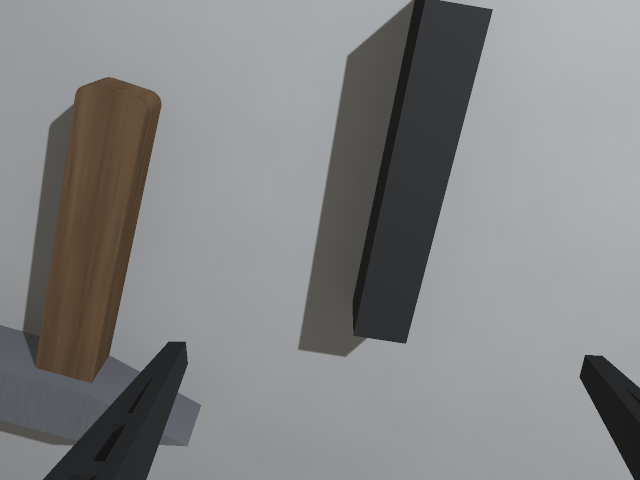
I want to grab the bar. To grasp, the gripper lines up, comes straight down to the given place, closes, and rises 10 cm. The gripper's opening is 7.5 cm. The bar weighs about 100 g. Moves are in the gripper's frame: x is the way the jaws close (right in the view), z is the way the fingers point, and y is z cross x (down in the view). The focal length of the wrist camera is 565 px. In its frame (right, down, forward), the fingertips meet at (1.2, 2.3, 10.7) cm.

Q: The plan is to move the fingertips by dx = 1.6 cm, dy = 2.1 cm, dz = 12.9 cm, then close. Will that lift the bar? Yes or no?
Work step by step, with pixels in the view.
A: Open fingertips: (306, 214) and (488, 219)
Their height above the table: 3.5 cm
Way in: clear.
Between the pads: nothing. They close 0.4 cm short of it.
Answer: No

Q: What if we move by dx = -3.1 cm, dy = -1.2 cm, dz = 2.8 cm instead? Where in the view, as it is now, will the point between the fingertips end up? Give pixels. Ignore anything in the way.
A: (240, 236)

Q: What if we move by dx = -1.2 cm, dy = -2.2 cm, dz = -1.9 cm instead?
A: (316, 308)
